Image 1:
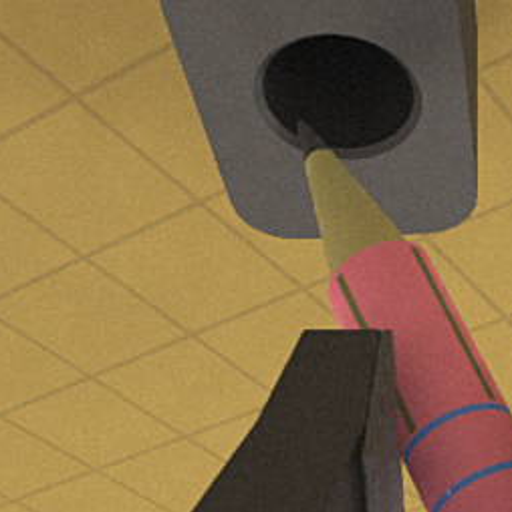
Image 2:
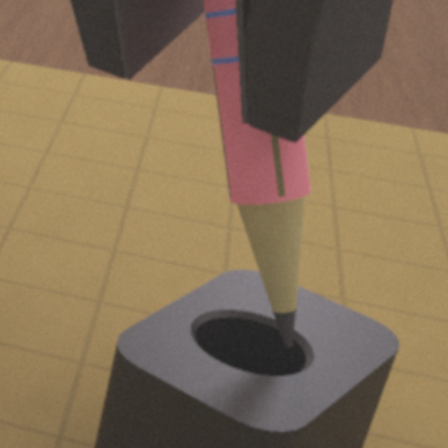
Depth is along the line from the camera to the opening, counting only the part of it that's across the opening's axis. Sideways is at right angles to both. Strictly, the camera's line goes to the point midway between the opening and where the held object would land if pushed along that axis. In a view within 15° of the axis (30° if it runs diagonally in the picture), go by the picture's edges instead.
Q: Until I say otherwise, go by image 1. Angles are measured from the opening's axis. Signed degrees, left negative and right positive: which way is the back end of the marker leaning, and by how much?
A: +23°
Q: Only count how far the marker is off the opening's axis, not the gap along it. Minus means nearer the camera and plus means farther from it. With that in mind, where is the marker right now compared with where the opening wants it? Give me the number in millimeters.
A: +4.3 mm
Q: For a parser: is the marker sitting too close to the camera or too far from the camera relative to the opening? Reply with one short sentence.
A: It is too far from the camera.
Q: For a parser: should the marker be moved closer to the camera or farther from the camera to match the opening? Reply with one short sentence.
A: It should be moved closer to the camera.
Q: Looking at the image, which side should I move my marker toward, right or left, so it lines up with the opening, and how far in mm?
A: Right, 4.0 mm
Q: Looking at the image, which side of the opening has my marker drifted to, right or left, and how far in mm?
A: Left, 4.0 mm
